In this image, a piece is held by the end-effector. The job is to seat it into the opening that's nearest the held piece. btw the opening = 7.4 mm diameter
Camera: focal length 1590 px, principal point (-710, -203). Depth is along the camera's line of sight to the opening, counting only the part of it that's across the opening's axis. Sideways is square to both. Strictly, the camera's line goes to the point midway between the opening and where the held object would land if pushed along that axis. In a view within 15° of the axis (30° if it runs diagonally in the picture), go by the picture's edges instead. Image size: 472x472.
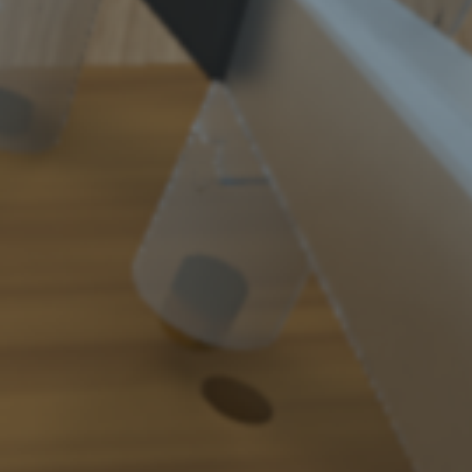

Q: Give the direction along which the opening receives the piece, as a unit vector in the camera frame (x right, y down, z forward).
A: [-0.04, 0.91, 0.42]
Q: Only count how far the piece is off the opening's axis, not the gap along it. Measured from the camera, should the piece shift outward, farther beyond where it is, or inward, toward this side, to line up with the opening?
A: Inward
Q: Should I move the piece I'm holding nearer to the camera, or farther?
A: I should move it nearer.
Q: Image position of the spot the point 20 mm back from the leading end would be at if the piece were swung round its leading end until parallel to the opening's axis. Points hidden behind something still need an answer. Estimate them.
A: (237, 195)
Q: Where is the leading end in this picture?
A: (188, 331)
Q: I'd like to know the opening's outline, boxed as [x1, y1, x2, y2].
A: [200, 375, 273, 425]
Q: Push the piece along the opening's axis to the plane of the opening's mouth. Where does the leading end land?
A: (182, 349)
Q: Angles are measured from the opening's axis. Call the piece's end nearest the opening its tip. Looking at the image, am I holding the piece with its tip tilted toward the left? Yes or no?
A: Yes
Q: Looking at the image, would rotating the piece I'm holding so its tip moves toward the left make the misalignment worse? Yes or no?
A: Yes
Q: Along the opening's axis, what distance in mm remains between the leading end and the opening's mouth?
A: 2.8 mm
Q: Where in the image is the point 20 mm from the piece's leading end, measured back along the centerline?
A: (248, 206)
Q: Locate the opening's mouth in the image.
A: (236, 400)
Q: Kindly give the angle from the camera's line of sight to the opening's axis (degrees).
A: 53°
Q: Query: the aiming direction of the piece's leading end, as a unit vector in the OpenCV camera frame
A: [-0.05, 0.87, 0.50]
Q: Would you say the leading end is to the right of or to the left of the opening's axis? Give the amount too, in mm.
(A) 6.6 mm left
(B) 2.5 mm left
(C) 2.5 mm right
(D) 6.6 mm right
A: A
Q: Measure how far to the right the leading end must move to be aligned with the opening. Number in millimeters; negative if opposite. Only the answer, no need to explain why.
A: +6.6
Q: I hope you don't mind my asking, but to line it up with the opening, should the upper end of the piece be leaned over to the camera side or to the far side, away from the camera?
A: Far side
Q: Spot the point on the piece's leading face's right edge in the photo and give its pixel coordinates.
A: (216, 345)
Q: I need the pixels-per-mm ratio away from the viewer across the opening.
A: 5.3
